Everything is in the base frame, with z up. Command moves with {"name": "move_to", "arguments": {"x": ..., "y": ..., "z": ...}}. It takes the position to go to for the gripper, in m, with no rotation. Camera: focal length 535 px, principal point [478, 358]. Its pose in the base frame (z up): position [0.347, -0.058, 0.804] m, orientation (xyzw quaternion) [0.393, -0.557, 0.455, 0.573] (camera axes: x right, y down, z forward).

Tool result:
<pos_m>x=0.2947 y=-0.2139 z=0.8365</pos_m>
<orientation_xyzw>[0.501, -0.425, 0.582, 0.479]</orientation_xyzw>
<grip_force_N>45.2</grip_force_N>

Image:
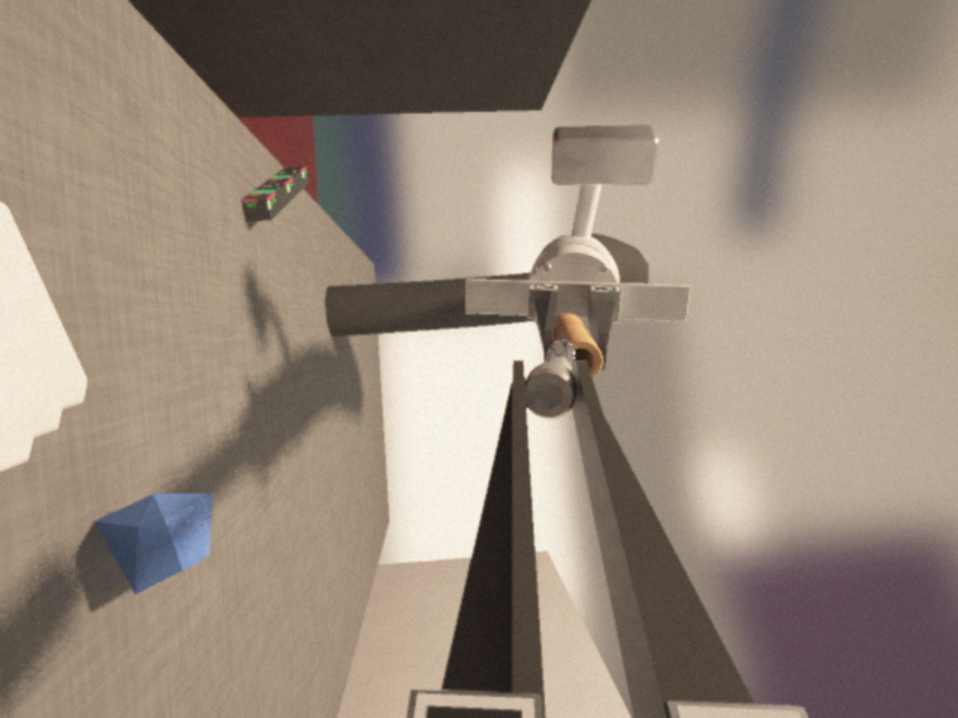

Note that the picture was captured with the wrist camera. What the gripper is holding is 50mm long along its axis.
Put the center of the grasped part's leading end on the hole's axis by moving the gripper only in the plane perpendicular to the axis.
{"name": "move_to", "arguments": {"x": 0.2903, "y": -0.2129, "z": 0.8437}}
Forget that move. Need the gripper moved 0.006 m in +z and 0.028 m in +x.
{"name": "move_to", "arguments": {"x": 0.3227, "y": -0.2139, "z": 0.8425}}
